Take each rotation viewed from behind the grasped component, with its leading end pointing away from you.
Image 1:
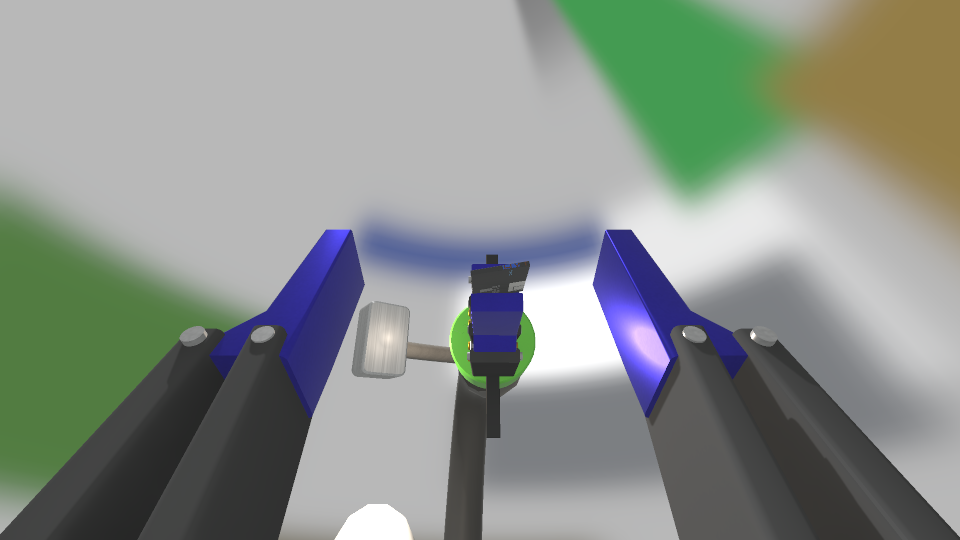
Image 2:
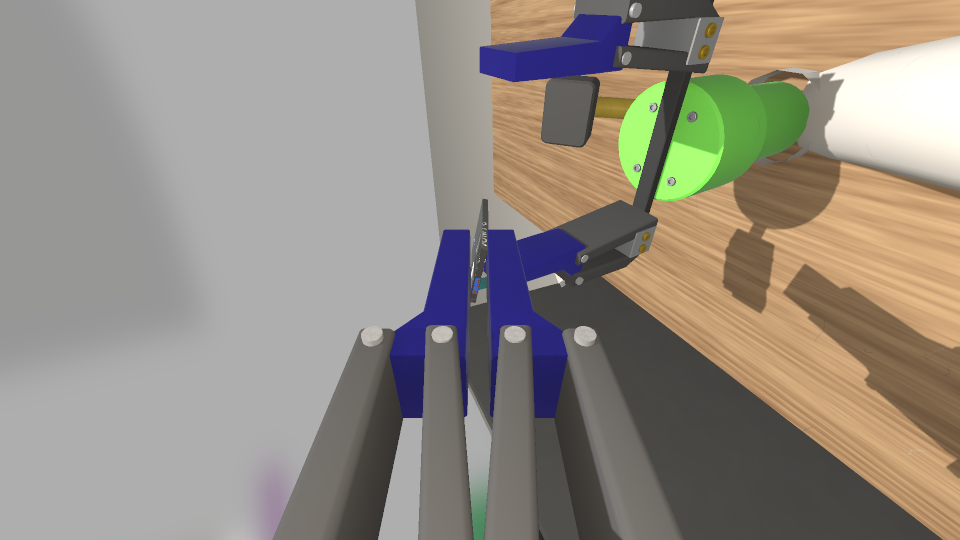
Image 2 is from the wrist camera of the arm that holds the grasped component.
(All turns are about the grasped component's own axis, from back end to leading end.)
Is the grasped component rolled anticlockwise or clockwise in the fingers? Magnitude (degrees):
clockwise, 10.2°
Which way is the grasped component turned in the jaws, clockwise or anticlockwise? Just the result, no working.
clockwise
